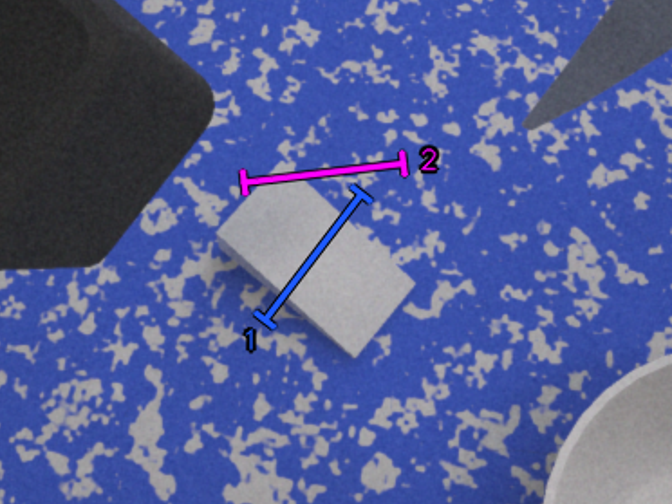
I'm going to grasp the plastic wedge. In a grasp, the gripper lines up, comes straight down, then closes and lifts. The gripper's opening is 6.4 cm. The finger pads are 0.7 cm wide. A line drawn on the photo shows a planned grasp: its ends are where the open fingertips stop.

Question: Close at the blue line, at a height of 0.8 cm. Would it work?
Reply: Yes.
